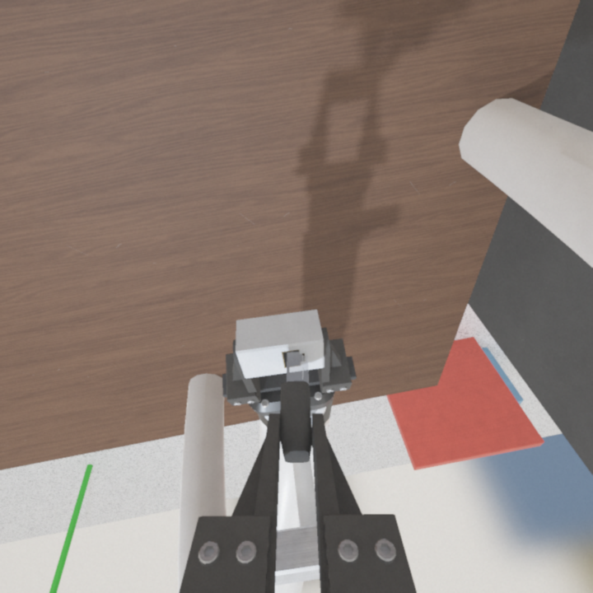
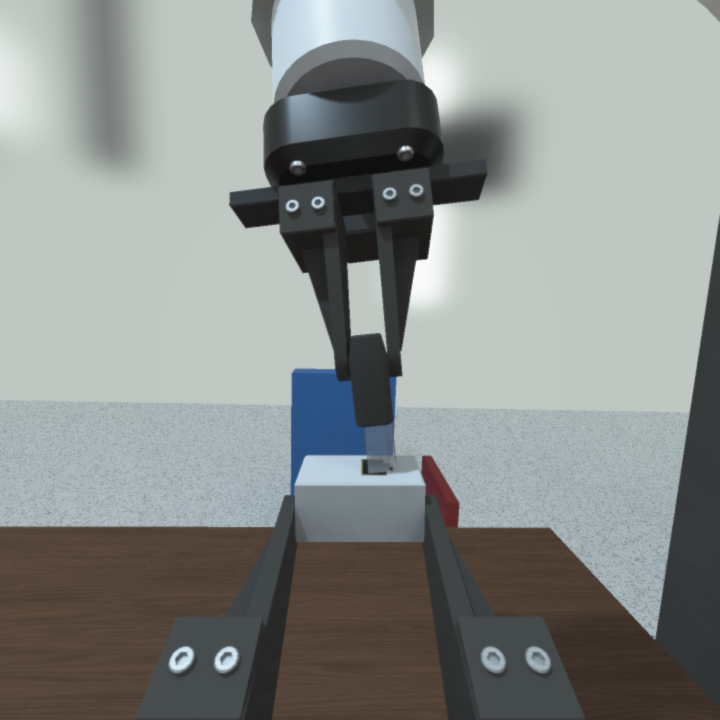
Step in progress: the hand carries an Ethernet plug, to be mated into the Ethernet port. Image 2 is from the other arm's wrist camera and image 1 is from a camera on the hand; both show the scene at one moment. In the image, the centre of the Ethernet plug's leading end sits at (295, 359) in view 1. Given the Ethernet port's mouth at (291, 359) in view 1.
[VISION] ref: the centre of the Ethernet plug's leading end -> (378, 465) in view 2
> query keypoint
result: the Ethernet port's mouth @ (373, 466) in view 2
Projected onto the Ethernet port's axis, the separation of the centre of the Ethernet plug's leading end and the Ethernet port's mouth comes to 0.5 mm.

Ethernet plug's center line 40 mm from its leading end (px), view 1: (296, 453)
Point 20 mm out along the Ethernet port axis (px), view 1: (296, 400)
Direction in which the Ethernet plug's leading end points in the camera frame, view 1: [-0.01, -0.71, 0.71]
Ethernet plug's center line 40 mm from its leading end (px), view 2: (366, 339)
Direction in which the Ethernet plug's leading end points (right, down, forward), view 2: [0.10, 0.99, 0.14]
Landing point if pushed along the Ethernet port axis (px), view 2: (378, 466)
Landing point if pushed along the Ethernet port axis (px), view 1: (295, 358)

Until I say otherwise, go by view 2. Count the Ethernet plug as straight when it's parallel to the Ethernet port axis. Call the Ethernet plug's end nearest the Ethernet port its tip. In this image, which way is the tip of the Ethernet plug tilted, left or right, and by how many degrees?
Right, 6 degrees

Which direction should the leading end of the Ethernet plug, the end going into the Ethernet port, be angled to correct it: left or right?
left

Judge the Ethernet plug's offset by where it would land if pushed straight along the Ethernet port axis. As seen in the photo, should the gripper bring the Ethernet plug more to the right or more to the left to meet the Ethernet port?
It should bring it more to the left.

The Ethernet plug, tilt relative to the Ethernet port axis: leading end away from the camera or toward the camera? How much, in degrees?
0°
